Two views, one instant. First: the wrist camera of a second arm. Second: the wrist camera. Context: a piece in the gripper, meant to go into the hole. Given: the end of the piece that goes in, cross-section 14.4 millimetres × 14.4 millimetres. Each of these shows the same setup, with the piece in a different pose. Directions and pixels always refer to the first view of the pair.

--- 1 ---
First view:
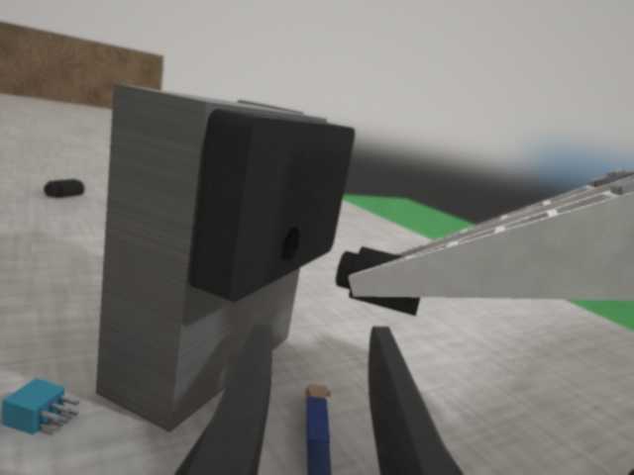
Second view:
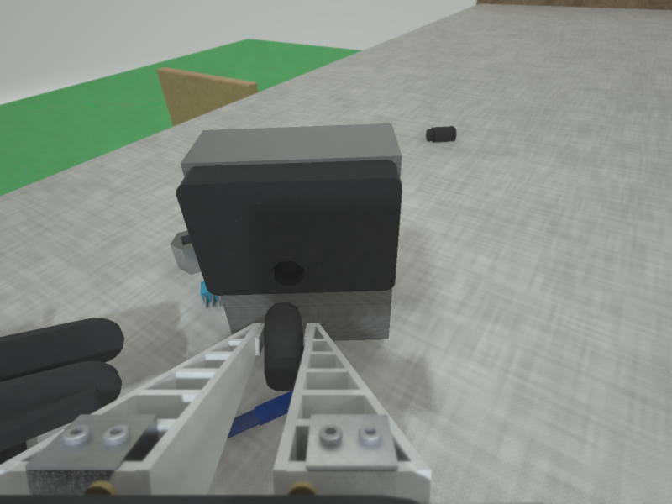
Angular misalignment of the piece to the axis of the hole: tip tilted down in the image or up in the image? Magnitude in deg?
down, 3°
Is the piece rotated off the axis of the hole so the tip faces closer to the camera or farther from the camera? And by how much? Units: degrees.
closer, 7°
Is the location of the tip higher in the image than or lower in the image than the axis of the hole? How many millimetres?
lower, 2.9 mm
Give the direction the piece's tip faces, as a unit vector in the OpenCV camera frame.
[-0.94, -0.24, 0.23]
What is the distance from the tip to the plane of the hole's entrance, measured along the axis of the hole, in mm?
24.8 mm

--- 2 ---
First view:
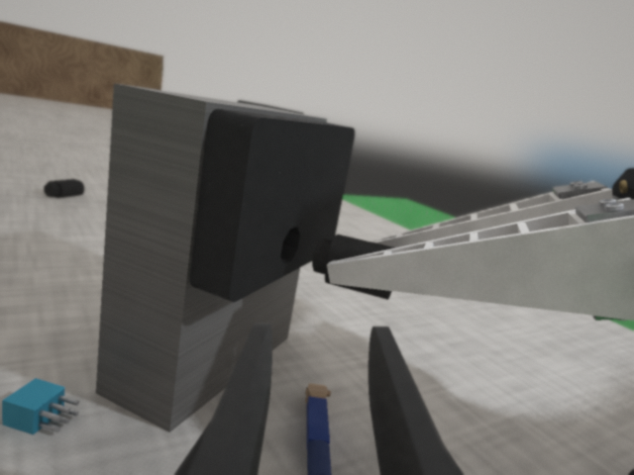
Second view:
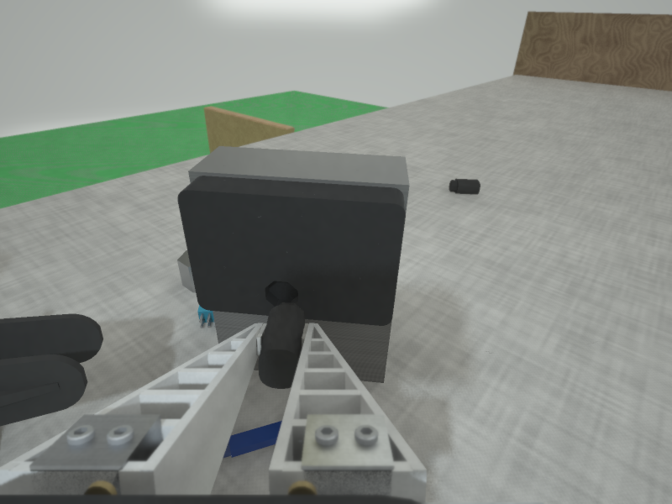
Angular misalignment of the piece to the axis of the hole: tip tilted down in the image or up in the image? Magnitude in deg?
down, 3°
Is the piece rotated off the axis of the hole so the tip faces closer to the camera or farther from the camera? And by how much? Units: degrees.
closer, 5°
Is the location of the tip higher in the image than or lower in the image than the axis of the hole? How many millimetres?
lower, 0.4 mm
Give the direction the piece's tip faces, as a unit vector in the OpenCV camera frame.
[-0.94, -0.23, 0.27]
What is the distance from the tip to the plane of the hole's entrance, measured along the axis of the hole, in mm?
11.2 mm

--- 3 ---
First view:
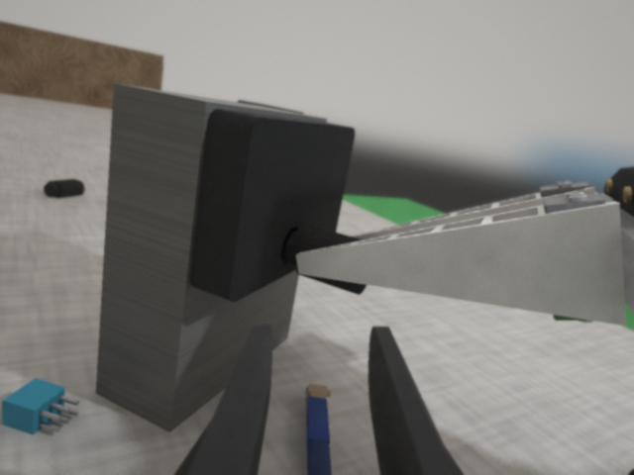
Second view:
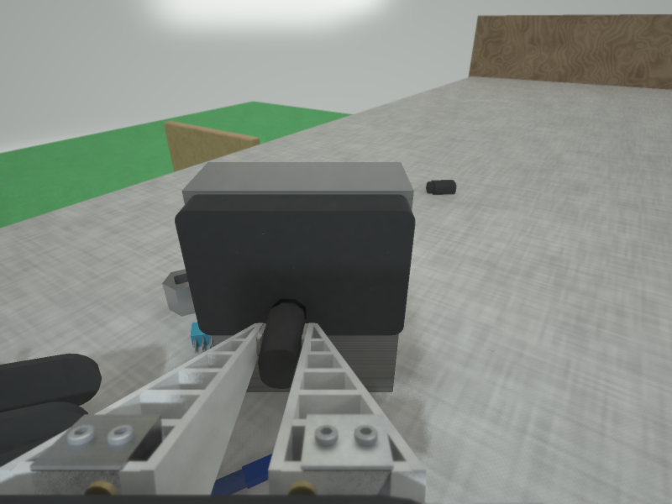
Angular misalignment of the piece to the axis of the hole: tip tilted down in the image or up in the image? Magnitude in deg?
0°
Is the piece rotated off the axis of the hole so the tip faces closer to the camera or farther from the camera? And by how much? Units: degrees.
0°
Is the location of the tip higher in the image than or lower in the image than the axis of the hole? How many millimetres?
0.0 mm
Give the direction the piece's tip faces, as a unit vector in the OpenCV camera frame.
[-0.90, -0.27, 0.36]
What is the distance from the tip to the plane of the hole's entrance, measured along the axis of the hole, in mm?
1.1 mm

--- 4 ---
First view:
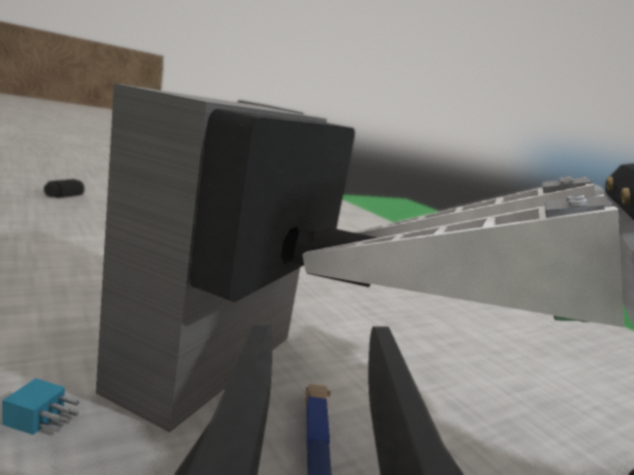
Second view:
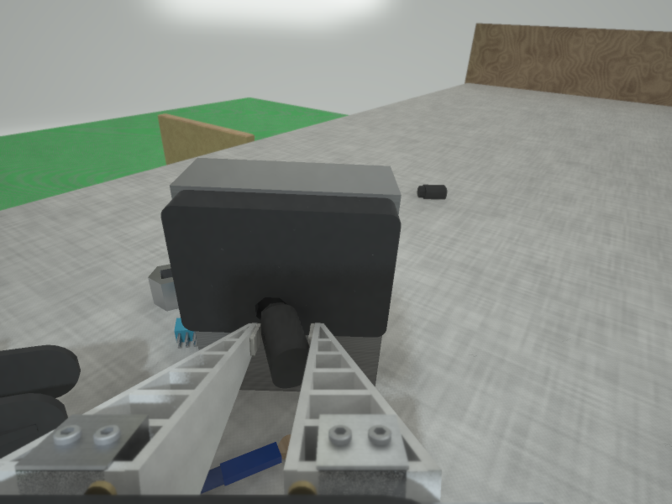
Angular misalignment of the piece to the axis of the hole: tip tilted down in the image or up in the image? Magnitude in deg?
down, 5°
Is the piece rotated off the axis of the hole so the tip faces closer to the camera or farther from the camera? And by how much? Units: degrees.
closer, 18°
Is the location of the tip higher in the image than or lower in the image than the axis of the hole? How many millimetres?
higher, 0.7 mm
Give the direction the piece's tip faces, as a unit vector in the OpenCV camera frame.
[-0.98, -0.21, 0.05]
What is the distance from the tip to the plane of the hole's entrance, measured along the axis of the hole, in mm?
2.3 mm
